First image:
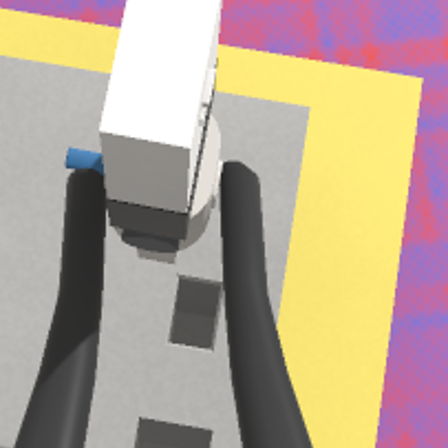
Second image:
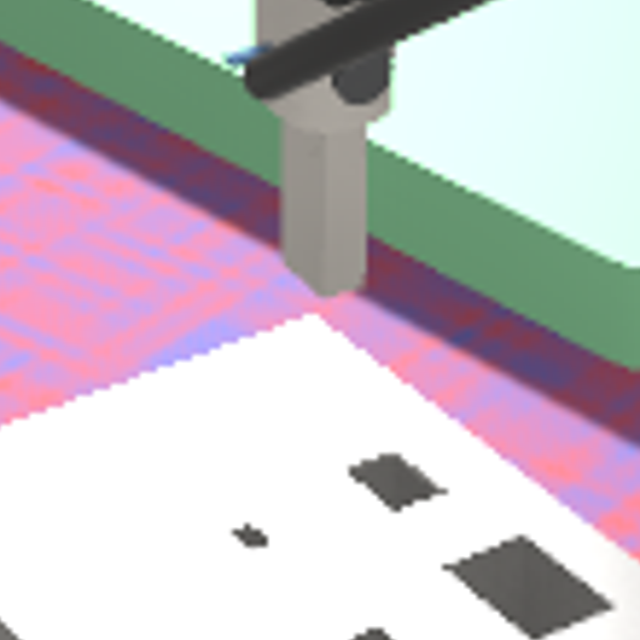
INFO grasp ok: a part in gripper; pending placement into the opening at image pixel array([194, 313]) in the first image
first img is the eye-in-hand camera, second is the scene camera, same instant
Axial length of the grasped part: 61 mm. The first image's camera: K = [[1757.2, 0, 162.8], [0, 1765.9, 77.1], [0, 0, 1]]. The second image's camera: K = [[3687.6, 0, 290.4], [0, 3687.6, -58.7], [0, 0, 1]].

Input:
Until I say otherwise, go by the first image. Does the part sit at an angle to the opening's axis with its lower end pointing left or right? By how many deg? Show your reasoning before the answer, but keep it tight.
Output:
Lower end at (162, 231)
50 mm back along its center line: (162, 94)
If it were straight, that would be at (169, 68)
The difference has a component of 6.6 px left
At about 12.36 px/mm, that's 6.6 / 12.36 = 0.5 mm
Its top leans asin(0.5 / 50) = 1° that way, so its lower end points right
Answer: Right, 1°
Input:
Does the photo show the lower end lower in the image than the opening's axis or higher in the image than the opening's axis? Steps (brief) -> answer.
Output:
Lower end at (162, 231), opening at (194, 313)
Gap along the axis ≈ 20.8 mm
Pushed straight in, it lands at (161, 277)
Its miss has a component of 36.0 px up in the image
Scale that way ≈ 8.32 px/mm
Offset = 36.0 / 8.32 = 4.3 mm
Answer: Higher
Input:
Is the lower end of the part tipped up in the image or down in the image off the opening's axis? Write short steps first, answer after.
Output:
Lower end at (162, 231)
50 mm back along its center line: (162, 94)
If it were straight, that would be at (169, 68)
The difference has a component of 26.2 px down in the image
At about 11.67 px/mm, that's 26.2 / 11.67 = 2.2 mm
Its top leans asin(2.2 / 50) = 3° that way, so its lower end points up in the image
Answer: Up
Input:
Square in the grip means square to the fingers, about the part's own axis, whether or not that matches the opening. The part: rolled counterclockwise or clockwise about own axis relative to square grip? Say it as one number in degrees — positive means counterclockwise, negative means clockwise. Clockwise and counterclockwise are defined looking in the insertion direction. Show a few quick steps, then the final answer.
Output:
Across its lower end, its midline runs from (144, 227) to (181, 234)
Square in the fingers, that would run from (143, 231) to (182, 231)
So it's rolled about 11° clockwise
Answer: -11
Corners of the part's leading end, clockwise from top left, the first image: (150, 197), (187, 204), (175, 265), (137, 258)
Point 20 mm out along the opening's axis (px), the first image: (199, 272)
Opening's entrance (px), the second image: (394, 480)
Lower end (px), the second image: (323, 276)
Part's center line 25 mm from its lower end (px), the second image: (323, 21)
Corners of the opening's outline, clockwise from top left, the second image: (346, 470), (393, 451), (443, 491), (396, 510)
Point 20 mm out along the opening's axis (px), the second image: (391, 284)
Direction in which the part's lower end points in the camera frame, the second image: [0.00, 0.89, 0.46]
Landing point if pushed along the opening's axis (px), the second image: (328, 479)
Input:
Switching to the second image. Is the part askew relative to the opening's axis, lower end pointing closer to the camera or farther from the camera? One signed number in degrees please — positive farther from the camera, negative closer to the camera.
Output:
2
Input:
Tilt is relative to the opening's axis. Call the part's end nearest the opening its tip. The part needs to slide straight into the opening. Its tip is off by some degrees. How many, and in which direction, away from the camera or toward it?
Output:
2 degrees, away from the camera.
